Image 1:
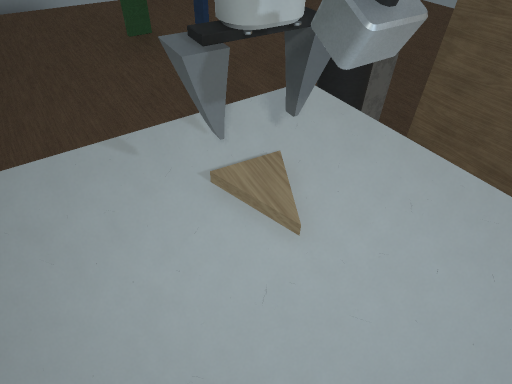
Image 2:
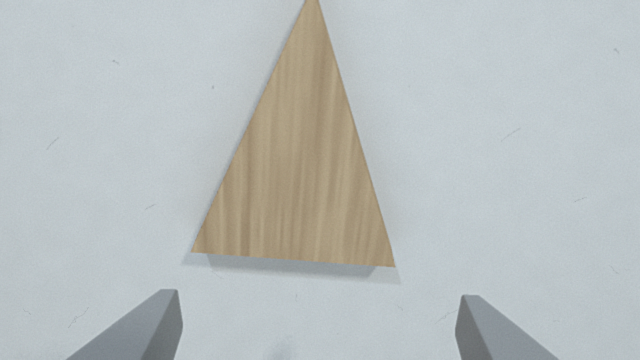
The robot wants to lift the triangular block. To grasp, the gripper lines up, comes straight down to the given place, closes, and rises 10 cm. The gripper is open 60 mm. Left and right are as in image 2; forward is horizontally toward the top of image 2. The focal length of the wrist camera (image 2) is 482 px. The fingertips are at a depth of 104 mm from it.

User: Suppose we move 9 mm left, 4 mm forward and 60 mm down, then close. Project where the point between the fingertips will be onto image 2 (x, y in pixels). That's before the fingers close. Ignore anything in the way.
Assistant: [293, 167]

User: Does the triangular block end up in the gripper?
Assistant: Yes.

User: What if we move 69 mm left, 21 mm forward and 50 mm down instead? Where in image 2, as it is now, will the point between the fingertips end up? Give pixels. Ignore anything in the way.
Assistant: [82, 129]

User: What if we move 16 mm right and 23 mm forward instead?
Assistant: [404, 220]

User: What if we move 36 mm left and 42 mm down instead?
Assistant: [199, 207]
